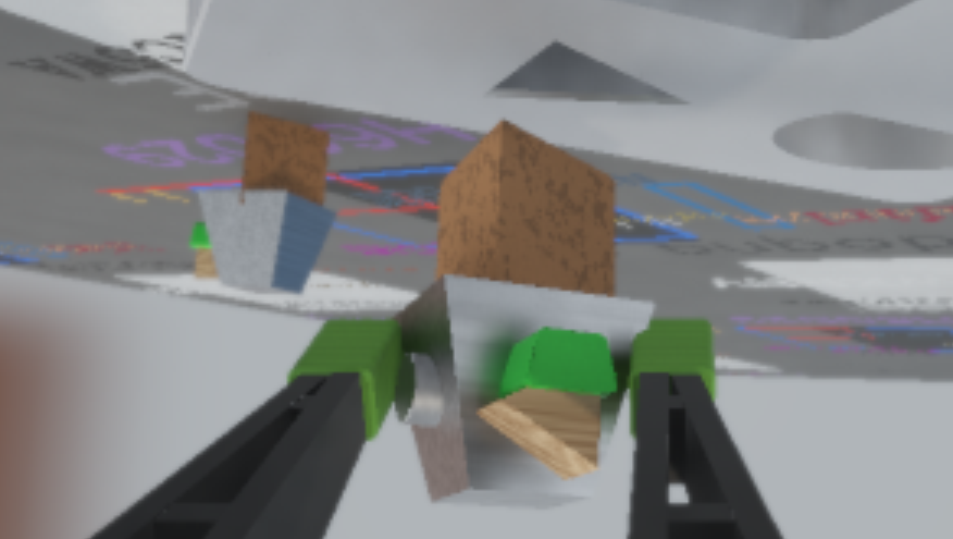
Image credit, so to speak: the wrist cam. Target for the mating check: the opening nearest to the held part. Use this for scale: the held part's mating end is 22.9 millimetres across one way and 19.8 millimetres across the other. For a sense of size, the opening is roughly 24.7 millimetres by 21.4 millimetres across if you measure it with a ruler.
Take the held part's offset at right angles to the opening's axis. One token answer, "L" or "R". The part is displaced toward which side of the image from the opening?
L
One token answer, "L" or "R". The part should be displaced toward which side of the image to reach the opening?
R
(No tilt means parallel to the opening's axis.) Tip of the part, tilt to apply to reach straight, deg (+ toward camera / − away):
9°
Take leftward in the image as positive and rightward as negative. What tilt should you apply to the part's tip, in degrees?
-3°
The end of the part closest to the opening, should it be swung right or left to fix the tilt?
It should be swung right.
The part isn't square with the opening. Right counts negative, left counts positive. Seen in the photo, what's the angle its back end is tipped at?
-3°
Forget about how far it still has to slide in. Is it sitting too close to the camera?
No
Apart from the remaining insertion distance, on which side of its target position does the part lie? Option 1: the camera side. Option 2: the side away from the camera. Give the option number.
2
